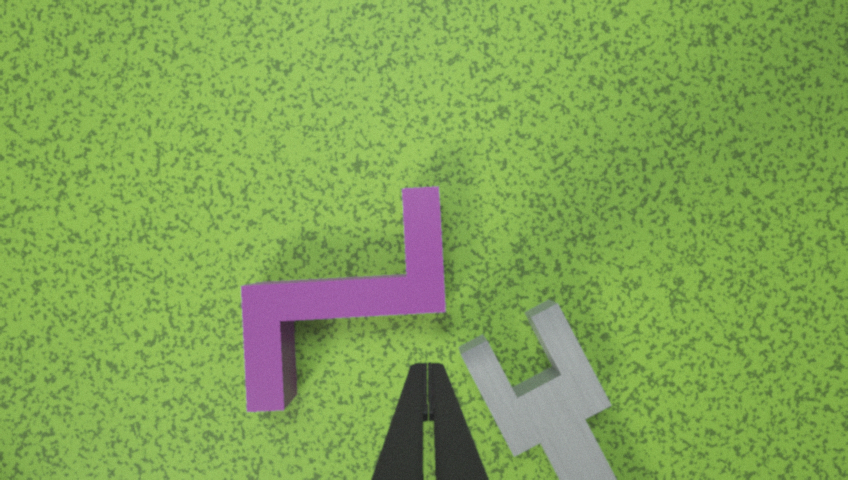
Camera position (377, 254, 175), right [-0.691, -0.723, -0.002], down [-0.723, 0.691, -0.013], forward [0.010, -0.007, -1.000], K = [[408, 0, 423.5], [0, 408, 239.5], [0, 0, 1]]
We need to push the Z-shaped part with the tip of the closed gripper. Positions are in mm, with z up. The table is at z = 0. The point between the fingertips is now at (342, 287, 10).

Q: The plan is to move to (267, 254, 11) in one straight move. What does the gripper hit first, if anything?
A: The wrench
